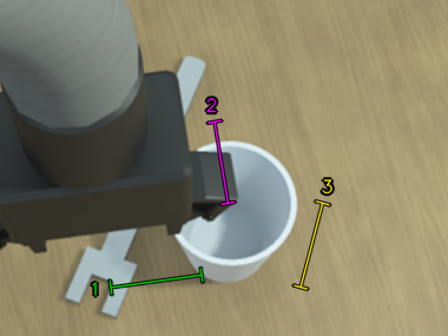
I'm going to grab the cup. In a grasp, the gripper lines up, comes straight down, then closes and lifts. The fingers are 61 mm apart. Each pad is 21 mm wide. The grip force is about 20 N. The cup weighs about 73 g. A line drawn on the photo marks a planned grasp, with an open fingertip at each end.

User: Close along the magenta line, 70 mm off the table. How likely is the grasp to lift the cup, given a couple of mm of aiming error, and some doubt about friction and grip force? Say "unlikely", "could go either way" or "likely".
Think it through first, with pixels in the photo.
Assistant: Open fingertips: (214, 121) and (228, 203)
Way in: clear.
The fingers overlap it by 20 mm from their tips.
Width at the pads: 7 mm
Once gripped, the pads press on it about 10° from head-on.
Weight: about 73 g
Center of mass: (228, 224), 40 mm horizontally from the middle of where it's gripped
The pads can hold that.
Answer: likely
